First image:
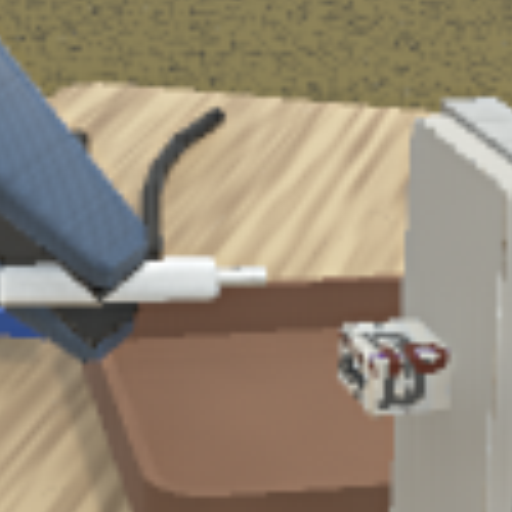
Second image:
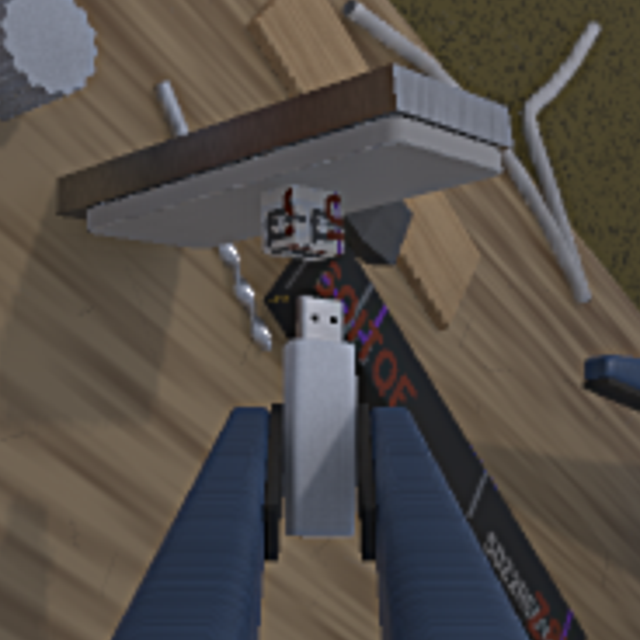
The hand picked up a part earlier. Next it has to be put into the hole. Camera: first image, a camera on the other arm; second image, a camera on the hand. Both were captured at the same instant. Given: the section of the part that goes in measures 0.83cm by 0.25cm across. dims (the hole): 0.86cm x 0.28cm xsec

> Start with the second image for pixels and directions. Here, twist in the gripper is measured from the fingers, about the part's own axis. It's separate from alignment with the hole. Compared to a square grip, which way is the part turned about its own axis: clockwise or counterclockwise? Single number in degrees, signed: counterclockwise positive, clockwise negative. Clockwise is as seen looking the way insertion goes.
-31
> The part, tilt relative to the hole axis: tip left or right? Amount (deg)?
right, 4 degrees
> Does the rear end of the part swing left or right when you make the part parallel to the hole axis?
right
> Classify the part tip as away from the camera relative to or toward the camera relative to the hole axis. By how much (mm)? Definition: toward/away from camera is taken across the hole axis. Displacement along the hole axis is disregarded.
toward, 14 mm
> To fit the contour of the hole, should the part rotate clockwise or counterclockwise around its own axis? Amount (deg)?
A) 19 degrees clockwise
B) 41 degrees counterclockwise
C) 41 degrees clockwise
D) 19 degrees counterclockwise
A
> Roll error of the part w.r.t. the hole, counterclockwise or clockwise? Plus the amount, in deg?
counterclockwise, 19 degrees
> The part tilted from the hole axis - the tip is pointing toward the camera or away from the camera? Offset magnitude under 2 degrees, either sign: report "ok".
away
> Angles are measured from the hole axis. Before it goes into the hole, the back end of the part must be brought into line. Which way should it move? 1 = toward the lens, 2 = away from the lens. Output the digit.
2
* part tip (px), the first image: [262, 276]
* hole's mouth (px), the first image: [355, 370]
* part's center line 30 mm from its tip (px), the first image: [39, 284]
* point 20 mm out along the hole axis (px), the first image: [210, 384]
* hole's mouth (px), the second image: [304, 254]
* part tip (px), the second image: [320, 299]
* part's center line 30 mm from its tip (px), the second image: [320, 498]
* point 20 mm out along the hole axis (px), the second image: [312, 370]
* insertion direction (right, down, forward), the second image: [-0.07, -0.93, 0.35]
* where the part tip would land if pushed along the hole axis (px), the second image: [315, 237]
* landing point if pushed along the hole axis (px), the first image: [335, 270]
